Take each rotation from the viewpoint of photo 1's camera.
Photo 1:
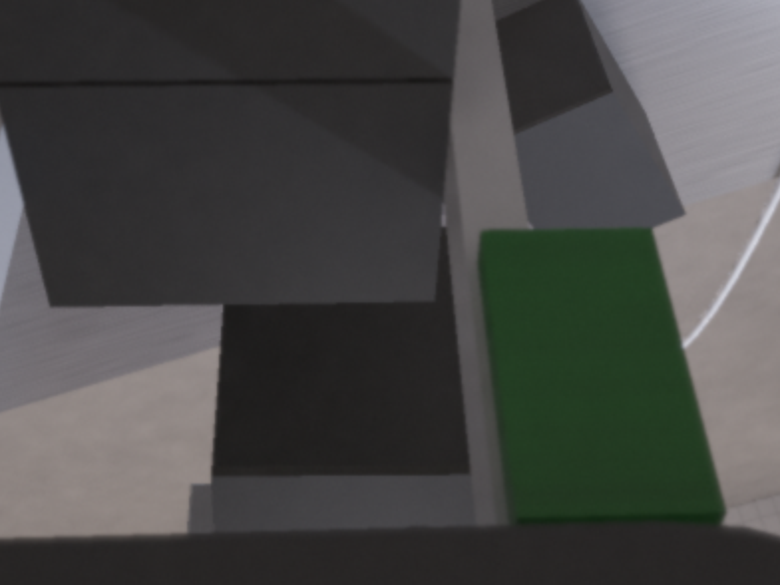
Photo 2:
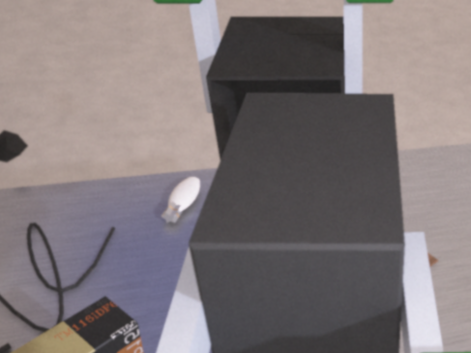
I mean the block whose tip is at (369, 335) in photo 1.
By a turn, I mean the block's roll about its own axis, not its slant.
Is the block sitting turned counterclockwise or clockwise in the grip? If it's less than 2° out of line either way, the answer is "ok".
ok
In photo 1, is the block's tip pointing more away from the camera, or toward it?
toward
